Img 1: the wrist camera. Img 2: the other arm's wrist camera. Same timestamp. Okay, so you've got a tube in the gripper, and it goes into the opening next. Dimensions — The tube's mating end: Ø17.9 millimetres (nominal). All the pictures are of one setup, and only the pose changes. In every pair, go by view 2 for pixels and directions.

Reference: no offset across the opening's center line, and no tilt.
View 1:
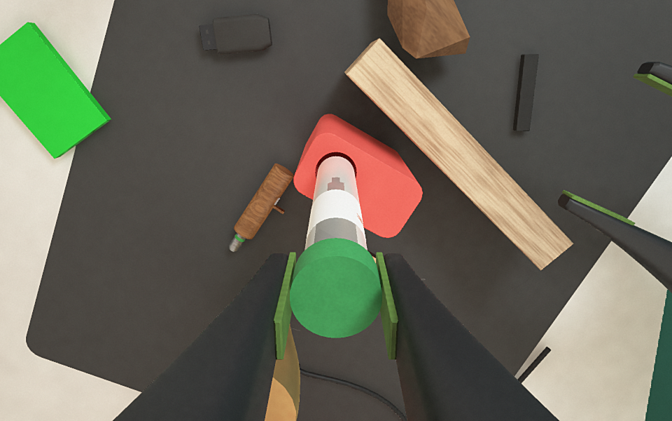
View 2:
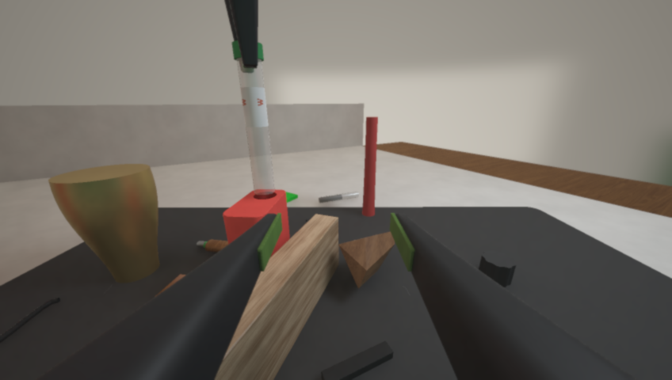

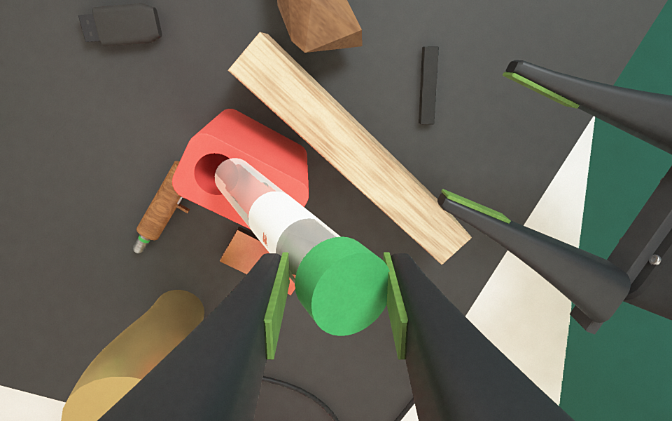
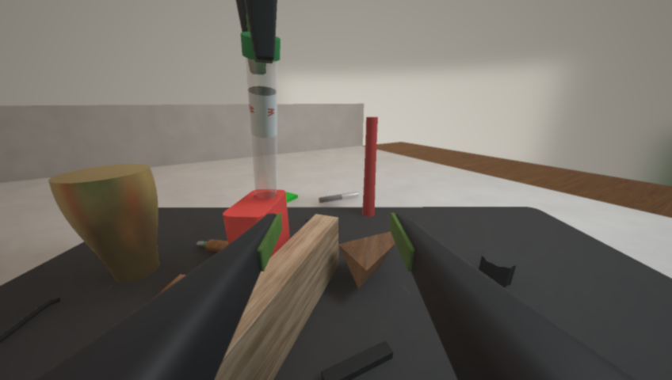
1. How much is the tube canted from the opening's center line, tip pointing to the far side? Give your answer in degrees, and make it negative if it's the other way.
22
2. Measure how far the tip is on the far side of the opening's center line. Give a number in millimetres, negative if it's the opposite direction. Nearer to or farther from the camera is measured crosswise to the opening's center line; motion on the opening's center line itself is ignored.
-8.8
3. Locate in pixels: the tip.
(266, 193)
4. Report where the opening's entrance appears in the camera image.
(265, 195)
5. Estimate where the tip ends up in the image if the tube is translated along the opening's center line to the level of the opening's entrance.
(266, 198)

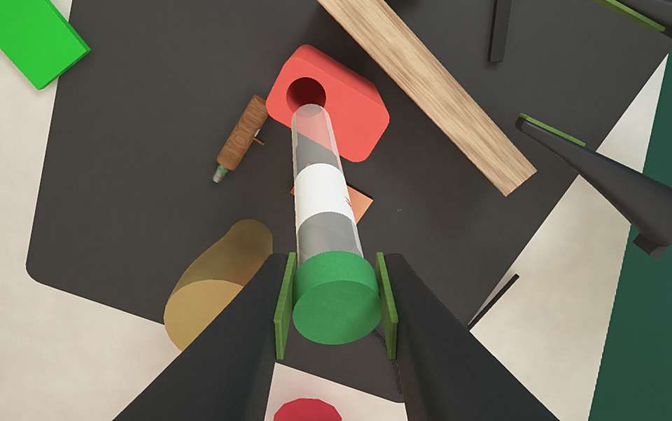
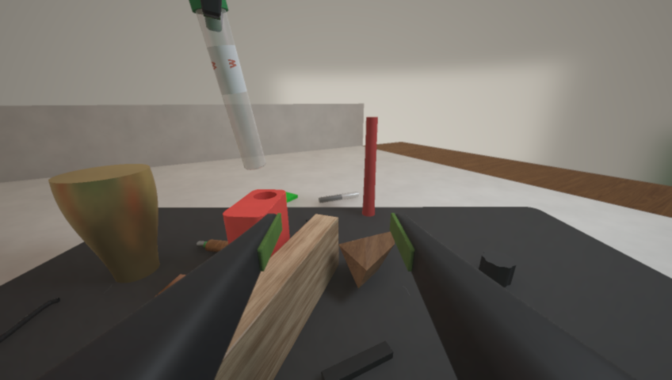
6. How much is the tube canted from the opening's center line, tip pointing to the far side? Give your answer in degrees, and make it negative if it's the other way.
7
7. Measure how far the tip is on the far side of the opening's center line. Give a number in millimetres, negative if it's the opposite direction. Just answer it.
-4.3
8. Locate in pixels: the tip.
(255, 166)
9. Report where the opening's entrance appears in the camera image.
(265, 195)
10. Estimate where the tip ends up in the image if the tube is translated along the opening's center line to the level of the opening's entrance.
(259, 197)

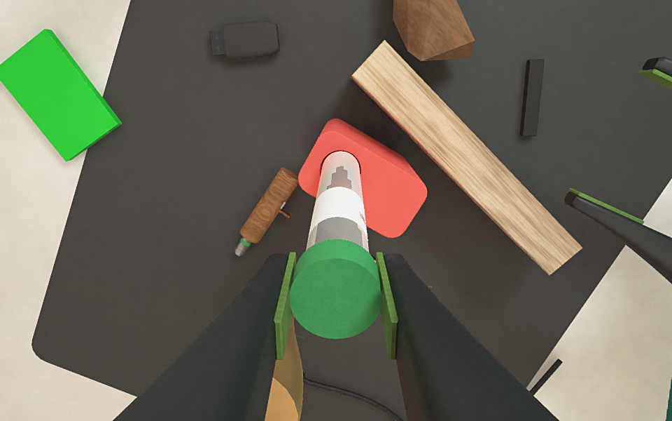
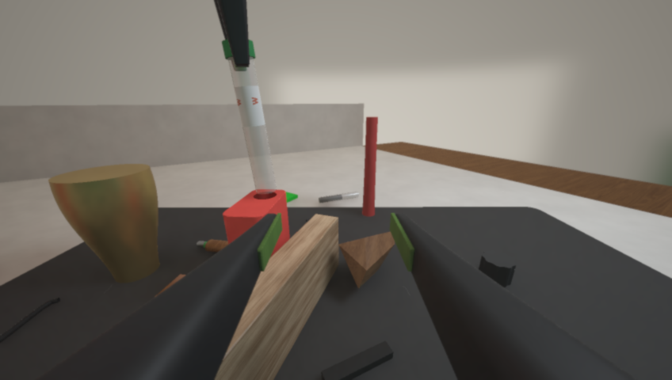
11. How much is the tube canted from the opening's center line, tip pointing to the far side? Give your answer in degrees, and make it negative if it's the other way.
1
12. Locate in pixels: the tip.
(266, 191)
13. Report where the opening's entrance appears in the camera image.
(265, 195)
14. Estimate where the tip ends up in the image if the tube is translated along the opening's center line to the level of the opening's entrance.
(267, 195)

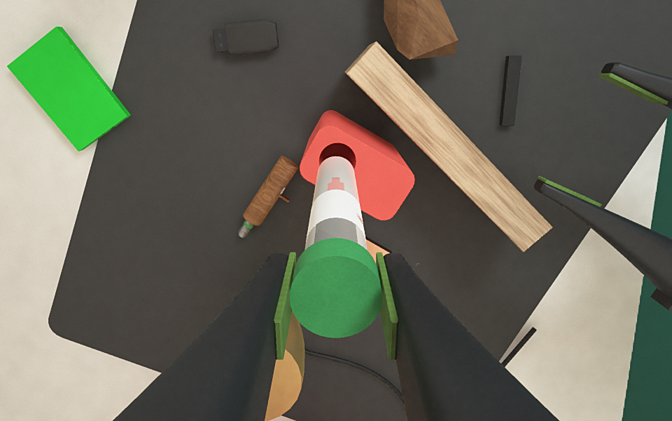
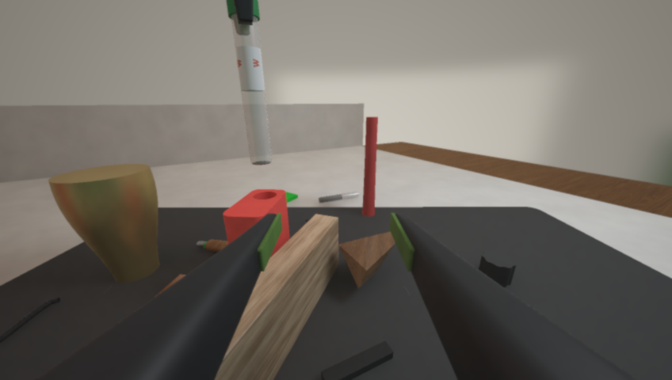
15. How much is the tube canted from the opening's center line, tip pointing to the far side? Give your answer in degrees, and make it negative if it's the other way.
0
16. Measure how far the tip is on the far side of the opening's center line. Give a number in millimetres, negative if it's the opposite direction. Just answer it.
0.9
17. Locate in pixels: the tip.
(261, 162)
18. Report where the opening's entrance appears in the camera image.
(265, 195)
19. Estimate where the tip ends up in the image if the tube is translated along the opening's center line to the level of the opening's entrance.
(265, 195)

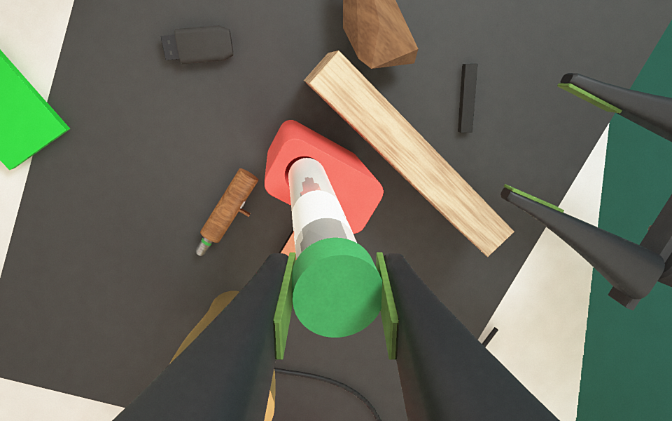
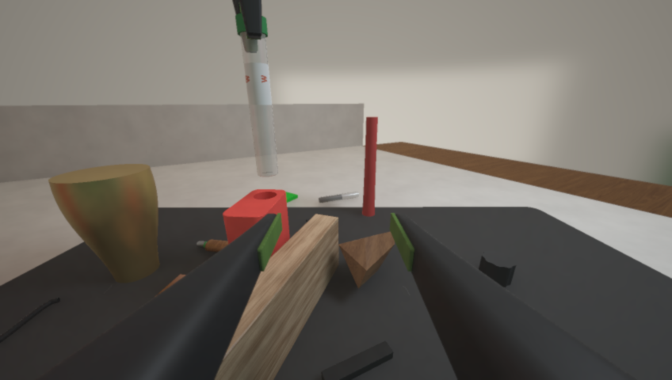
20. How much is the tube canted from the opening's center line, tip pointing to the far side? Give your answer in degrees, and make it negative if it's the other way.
0
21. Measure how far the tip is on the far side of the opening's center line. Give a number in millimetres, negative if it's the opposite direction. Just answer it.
0.1
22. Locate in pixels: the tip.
(268, 174)
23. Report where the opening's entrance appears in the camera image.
(265, 195)
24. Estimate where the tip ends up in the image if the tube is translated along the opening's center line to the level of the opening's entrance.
(270, 194)
